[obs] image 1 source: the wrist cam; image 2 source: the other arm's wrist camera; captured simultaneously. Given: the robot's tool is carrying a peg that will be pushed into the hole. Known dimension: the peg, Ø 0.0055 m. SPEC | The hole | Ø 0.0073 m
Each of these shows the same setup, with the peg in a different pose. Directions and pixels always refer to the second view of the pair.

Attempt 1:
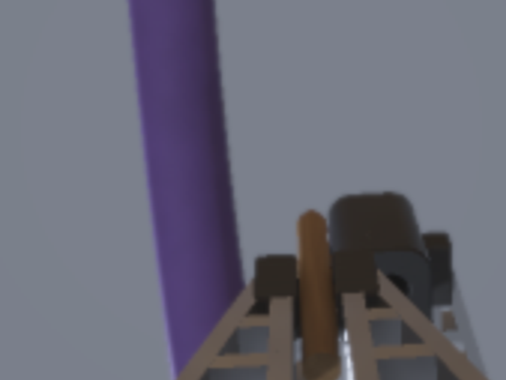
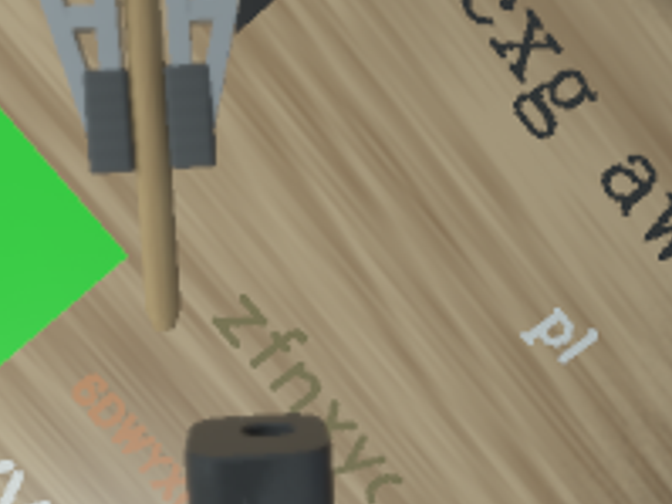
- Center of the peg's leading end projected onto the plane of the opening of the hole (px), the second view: (169, 400)

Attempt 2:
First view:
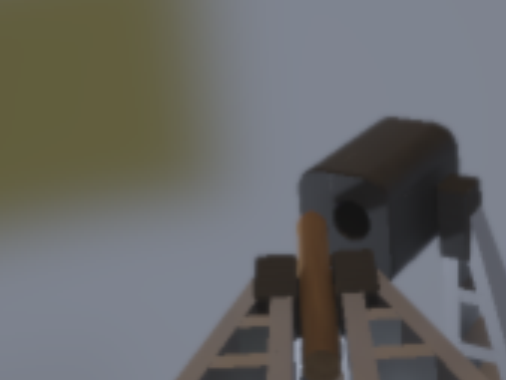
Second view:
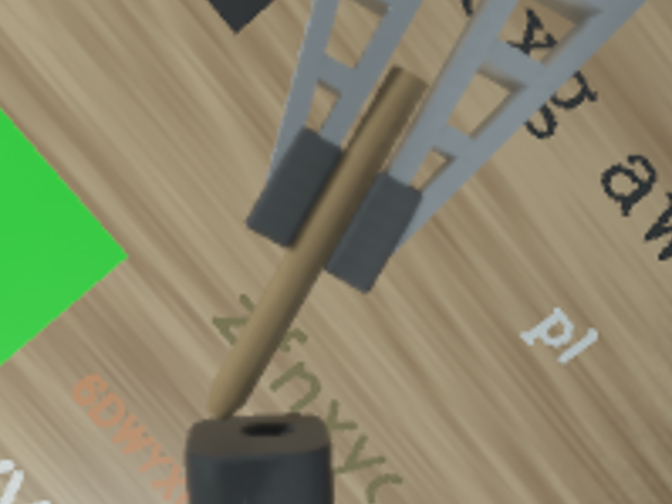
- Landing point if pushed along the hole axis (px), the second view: (217, 431)

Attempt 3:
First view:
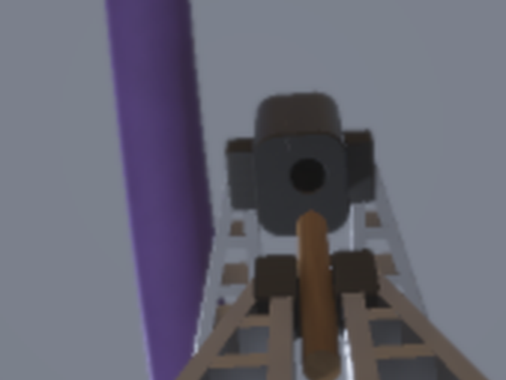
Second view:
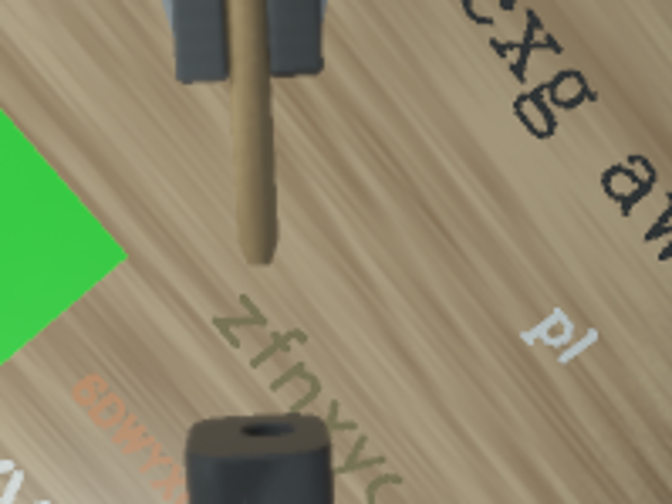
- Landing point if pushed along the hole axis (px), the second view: (268, 429)

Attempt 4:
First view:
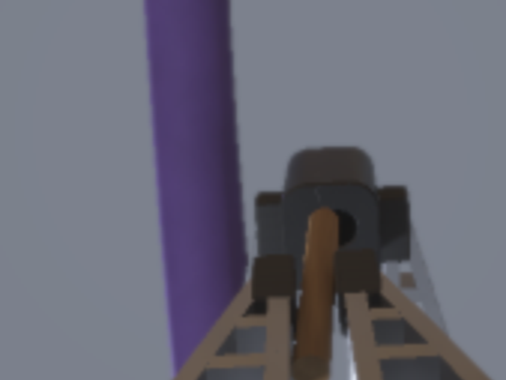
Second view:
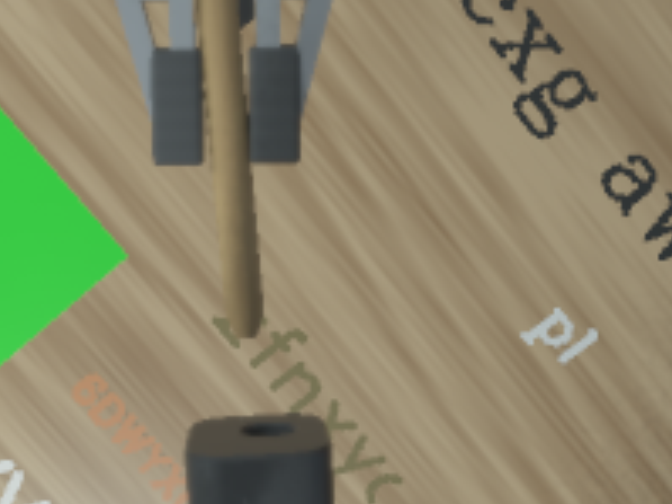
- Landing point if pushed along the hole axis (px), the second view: (251, 418)

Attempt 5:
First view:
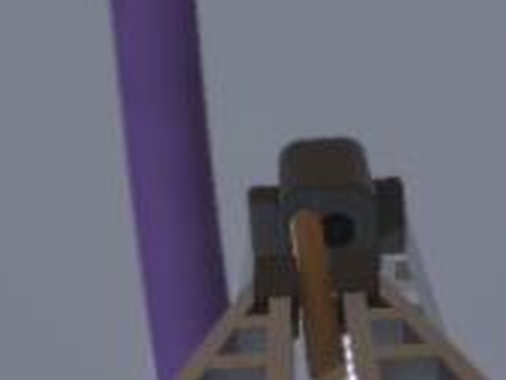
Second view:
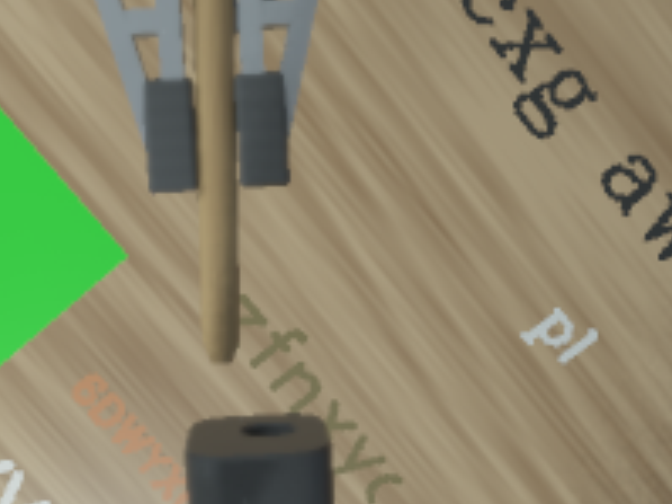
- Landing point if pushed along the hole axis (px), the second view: (225, 419)
